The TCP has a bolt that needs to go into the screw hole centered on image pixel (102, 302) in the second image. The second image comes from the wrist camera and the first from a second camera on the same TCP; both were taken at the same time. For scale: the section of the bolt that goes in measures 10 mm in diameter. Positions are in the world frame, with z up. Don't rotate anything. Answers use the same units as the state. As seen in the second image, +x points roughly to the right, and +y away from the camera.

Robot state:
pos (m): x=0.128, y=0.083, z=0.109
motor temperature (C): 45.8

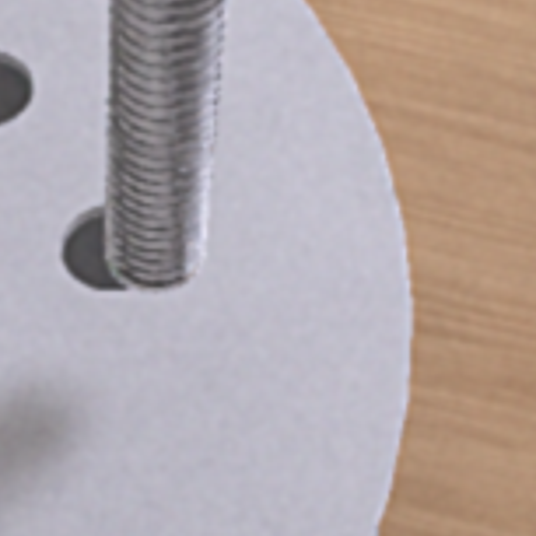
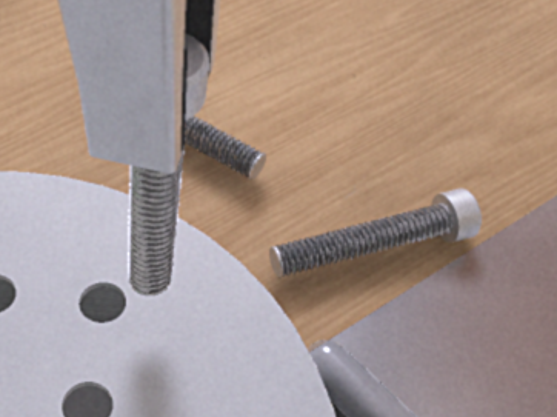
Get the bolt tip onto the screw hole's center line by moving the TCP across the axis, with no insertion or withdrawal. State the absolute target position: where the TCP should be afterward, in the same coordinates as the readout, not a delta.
x=0.116, y=0.085, z=0.109
